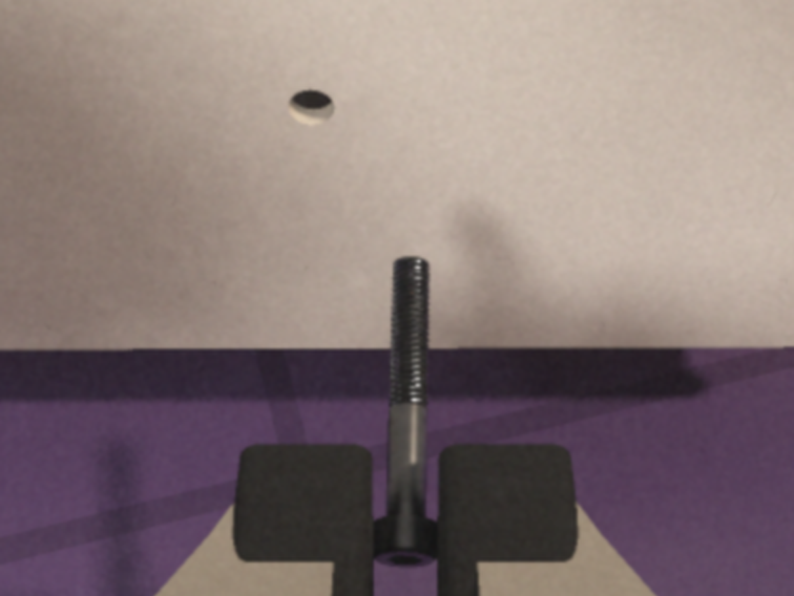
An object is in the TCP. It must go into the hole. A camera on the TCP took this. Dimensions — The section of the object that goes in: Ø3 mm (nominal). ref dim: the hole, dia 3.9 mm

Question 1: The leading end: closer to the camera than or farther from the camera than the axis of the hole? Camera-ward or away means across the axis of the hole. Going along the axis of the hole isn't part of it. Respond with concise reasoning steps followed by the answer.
Leading end at (411, 263), hole at (311, 107)
Gap along the axis ≈ 13.3 mm
Pushed straight in, it lands at (410, 145)
Its miss has a component of 35.4 px farther from the camera
Scale that way ≈ 8.79 px/mm
Offset = 35.4 / 8.79 = 4.0 mm
Answer: Farther
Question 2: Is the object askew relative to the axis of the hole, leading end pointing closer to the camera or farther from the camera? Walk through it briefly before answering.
If it were straight, the object would be seen about 48° from end-on
It's seen about 66° from end-on
Its rear end leans 66 - 48 = 18° farther from the camera, so its leading end points closer to the camera
Answer: Closer
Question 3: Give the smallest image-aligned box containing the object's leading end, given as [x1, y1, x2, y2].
[392, 254, 430, 271]
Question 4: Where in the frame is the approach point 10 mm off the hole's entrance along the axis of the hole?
(304, 192)
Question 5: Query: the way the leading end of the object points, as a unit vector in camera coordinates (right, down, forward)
[0.02, -0.80, 0.59]
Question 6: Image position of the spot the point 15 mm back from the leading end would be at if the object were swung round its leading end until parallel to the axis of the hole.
(412, 425)
